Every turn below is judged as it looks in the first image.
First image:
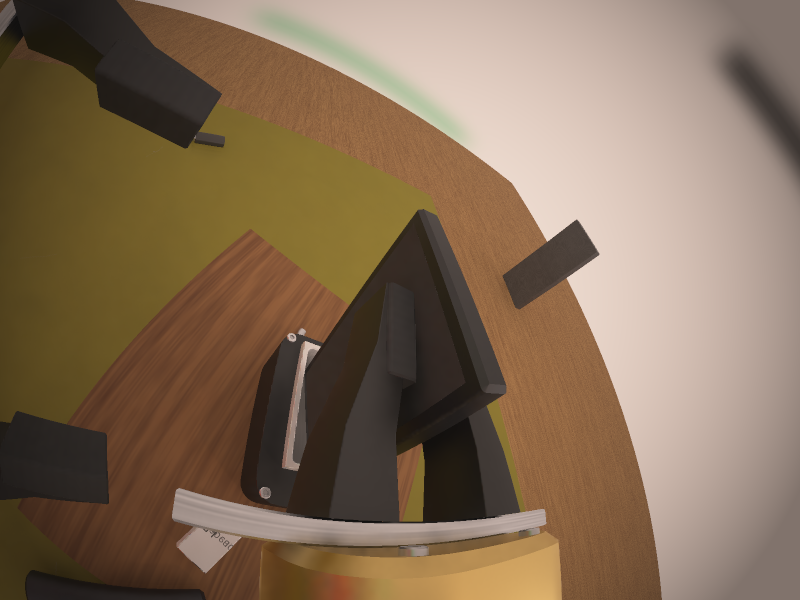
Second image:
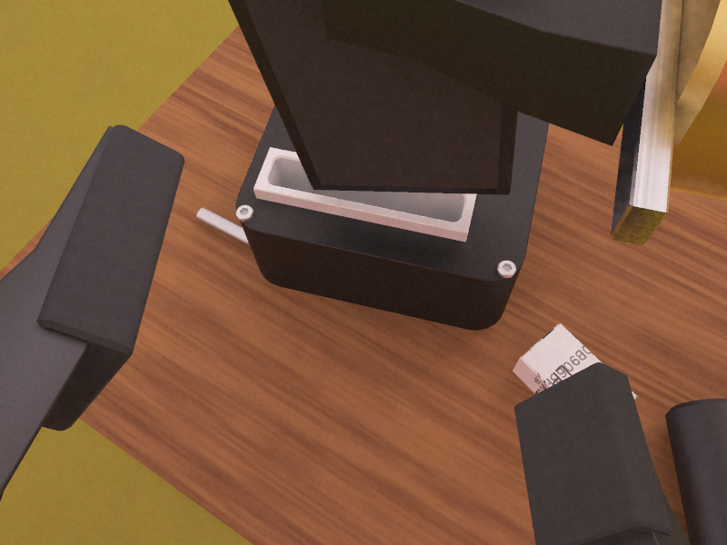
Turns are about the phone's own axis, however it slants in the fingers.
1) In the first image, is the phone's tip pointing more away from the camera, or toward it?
Away
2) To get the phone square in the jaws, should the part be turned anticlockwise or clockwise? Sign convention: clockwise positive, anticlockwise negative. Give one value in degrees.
7
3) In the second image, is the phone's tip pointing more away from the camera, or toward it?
Away
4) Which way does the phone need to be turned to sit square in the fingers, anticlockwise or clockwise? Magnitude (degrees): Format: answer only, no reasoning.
Clockwise, 7°
